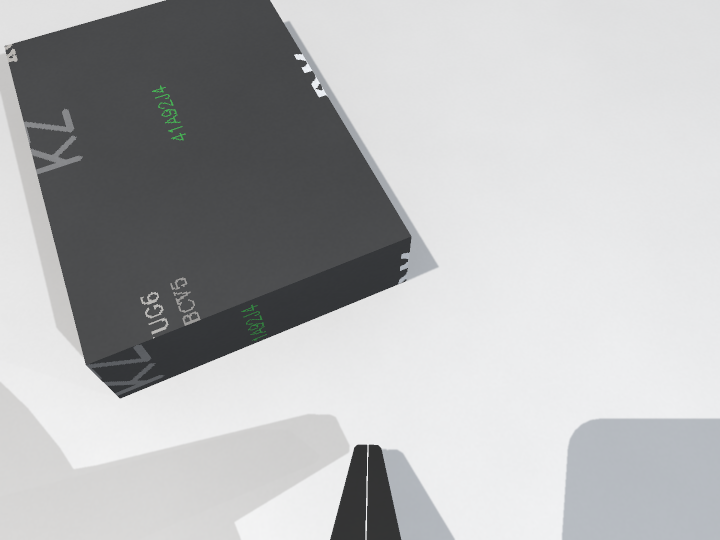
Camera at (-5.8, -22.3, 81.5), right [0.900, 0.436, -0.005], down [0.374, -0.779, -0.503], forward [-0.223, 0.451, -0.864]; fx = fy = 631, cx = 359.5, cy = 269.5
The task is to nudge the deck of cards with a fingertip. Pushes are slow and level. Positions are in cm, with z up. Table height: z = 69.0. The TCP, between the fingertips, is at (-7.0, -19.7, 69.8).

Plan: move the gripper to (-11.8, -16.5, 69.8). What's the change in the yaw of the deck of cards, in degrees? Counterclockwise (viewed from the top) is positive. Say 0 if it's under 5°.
0
